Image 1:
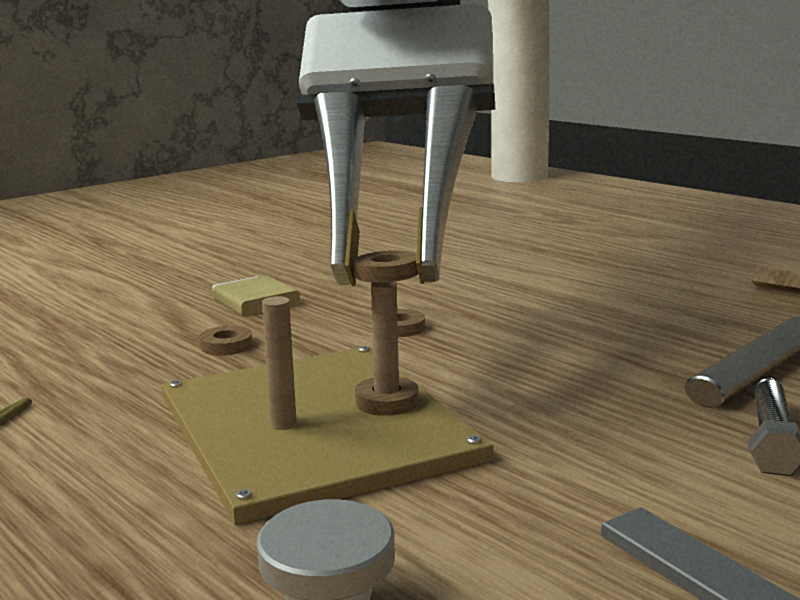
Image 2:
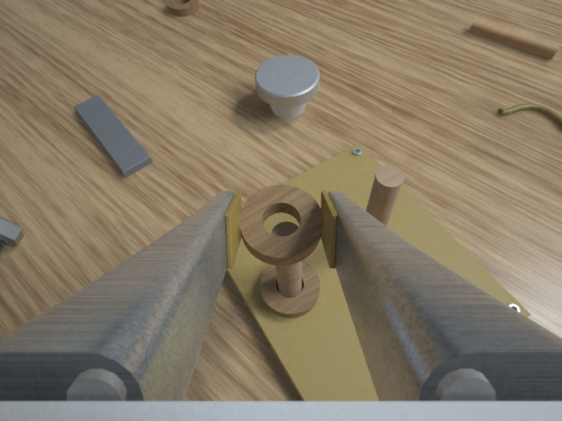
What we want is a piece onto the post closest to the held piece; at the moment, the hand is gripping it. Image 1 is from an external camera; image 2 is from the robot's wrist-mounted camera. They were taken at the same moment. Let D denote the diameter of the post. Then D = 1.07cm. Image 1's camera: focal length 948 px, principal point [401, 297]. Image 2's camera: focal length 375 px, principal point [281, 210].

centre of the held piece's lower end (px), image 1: [387, 274]
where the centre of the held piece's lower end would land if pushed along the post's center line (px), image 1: [387, 283]
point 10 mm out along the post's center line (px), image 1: [383, 260]
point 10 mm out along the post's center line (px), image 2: [285, 220]
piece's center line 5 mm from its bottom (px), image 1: [386, 262]
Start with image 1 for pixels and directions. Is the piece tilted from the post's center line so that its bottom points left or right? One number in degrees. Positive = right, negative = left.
2
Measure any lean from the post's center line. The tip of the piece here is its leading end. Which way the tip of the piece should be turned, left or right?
It should be turned to the left.
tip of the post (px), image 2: [286, 234]
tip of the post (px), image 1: [383, 283]
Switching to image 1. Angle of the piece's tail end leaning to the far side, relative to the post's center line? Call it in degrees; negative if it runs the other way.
2
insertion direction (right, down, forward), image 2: [0.05, 0.54, 0.84]
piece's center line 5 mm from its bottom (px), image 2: [281, 221]
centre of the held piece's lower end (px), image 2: [281, 228]
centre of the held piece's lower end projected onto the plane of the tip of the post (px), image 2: [281, 234]
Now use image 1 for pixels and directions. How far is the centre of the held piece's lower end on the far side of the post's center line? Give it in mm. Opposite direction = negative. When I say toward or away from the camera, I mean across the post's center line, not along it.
-0.3
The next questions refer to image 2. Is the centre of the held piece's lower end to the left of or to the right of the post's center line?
left
